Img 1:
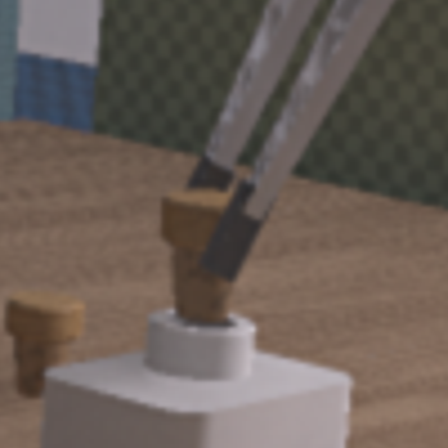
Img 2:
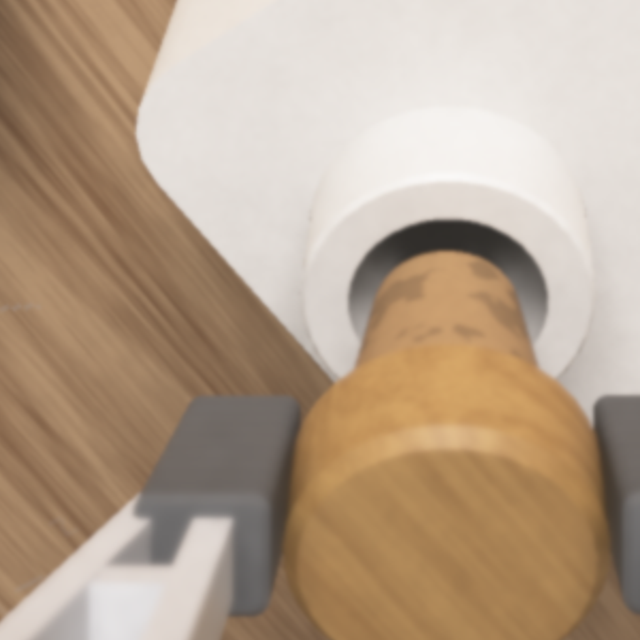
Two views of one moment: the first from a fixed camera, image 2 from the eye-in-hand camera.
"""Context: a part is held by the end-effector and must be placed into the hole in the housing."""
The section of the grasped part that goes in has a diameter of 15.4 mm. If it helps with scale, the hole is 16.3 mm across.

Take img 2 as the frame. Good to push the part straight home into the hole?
Yes. It's lined up and straight, so push it straight in.
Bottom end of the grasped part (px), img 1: (201, 315)
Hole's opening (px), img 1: (201, 320)
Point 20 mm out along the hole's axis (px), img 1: (208, 233)
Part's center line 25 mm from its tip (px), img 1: (209, 206)
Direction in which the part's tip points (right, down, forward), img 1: [-0.08, 0.99, 0.14]
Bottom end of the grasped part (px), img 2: (446, 313)
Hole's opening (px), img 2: (448, 303)
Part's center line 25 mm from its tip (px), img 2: (447, 546)
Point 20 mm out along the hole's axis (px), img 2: (448, 478)
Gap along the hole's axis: 1.2 mm
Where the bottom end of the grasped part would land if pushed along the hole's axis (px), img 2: (446, 304)
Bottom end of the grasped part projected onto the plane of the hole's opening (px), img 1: (200, 320)
